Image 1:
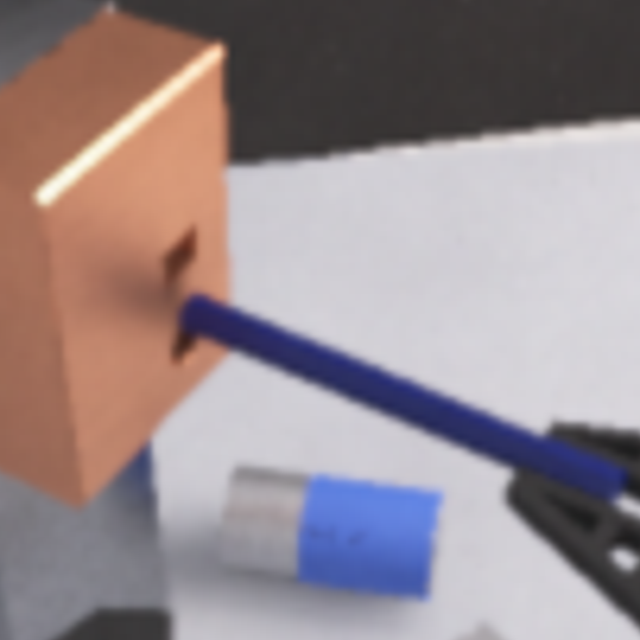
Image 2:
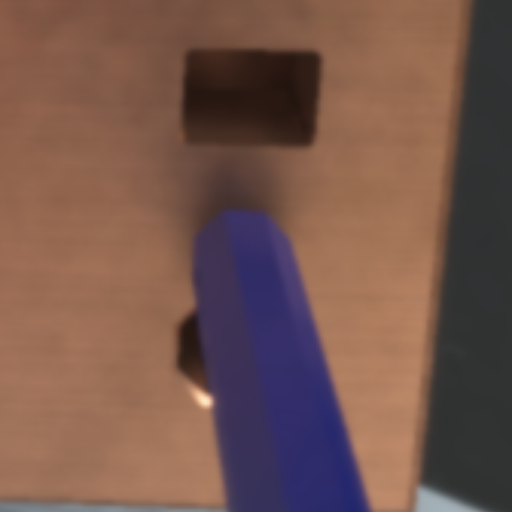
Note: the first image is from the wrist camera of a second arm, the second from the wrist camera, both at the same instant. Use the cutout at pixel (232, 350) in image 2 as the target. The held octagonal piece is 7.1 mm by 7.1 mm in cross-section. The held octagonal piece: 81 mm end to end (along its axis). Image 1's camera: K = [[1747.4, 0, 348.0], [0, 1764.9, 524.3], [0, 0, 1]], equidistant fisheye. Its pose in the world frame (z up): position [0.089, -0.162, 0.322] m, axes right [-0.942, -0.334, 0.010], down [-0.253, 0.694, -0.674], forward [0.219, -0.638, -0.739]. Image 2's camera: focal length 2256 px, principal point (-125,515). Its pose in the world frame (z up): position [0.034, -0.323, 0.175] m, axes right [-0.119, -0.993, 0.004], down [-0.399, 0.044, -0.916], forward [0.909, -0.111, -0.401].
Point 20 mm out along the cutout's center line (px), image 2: (250,448)
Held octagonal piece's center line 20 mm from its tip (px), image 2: (260,347)
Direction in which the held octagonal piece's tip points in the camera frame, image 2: [0.08, -0.40, 0.91]
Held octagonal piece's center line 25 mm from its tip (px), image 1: (314,362)
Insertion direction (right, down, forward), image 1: [-0.86, -0.39, 0.34]
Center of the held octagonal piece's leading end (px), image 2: (240,257)
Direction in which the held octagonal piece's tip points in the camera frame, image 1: [-0.86, -0.39, 0.34]
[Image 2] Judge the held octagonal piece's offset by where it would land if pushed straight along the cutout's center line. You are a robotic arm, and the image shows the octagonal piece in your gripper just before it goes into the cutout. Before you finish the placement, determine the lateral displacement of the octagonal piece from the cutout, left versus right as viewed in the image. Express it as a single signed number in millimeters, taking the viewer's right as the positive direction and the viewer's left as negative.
+2.0 mm
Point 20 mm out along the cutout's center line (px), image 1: (282,383)
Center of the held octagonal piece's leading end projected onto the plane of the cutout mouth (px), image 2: (239,251)
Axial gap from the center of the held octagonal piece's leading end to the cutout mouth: 1.4 mm
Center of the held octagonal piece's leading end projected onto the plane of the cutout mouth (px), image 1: (184,308)
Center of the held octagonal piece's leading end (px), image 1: (190,311)
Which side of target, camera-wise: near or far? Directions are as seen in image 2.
Near.
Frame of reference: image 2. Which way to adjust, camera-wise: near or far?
Far.
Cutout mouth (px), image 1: (186,342)
